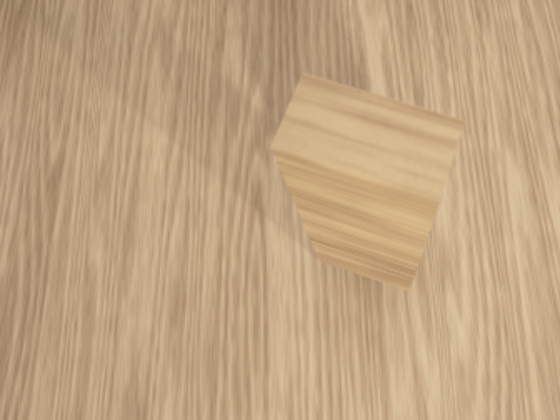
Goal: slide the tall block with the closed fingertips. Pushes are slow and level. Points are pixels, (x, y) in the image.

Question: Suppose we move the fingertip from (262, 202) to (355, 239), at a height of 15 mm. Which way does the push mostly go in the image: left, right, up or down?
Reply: right

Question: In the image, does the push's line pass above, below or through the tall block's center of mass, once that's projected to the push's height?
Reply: Through it

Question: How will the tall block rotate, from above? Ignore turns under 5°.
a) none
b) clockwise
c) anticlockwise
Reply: a
